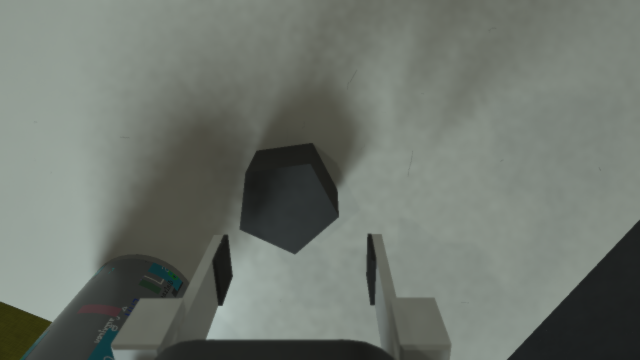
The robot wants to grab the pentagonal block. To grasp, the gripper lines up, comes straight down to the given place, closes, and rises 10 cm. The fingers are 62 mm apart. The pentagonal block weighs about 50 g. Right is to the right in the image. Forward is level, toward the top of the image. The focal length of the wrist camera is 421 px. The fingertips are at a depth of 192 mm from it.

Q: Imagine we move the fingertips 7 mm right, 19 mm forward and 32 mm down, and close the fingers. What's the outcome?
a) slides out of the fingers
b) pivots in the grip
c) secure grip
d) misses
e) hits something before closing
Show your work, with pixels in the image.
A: Open fingertips: (254, 189) and (376, 188)
Their height above the table: 23 mm
Way in: a finger hits the pentagonal block at (249, 218).
Answer: e
